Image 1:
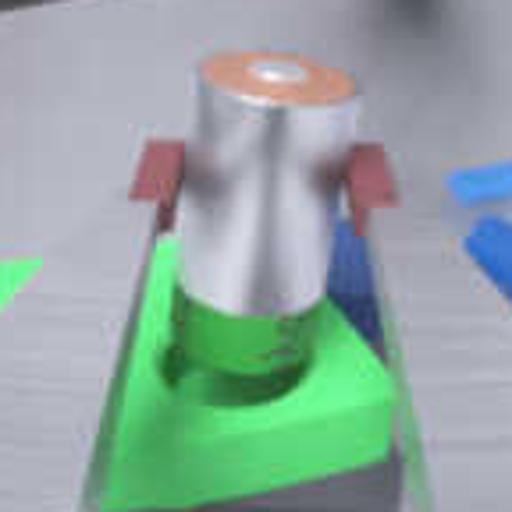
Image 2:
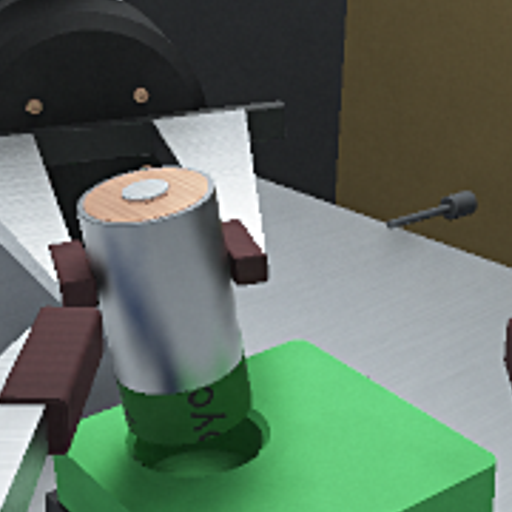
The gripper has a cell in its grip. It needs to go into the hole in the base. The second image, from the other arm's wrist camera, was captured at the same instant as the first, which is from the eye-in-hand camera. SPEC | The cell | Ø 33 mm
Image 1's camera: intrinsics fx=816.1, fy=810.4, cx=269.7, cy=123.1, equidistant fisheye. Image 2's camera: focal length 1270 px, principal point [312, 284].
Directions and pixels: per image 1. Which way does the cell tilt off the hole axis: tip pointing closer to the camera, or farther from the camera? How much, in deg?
0 degrees
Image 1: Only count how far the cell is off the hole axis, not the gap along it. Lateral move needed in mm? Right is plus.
-2 mm
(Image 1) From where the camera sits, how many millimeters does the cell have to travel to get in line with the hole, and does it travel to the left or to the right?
2 mm, to the left
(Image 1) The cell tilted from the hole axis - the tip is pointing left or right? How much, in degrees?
6 degrees left
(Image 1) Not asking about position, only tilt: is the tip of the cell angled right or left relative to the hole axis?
Left
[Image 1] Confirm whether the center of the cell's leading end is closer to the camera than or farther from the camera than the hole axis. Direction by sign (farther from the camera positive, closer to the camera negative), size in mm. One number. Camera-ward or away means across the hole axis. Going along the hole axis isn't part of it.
-1
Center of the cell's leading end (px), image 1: [241, 330]
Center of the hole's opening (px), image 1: [233, 356]
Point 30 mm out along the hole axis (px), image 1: [233, 245]
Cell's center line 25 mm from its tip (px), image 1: [255, 235]
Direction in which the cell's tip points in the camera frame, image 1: [-0.13, 0.93, 0.35]
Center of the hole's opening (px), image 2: [198, 435]
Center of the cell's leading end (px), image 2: [189, 408]
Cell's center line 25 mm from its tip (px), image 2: [172, 325]
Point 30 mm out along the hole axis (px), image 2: [191, 333]
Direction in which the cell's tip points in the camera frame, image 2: [0.12, 0.88, 0.47]
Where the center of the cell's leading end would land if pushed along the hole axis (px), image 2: [191, 435]
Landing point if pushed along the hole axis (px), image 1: [240, 358]
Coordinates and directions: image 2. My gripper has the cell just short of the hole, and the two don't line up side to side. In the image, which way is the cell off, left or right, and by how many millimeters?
Left, 2 mm
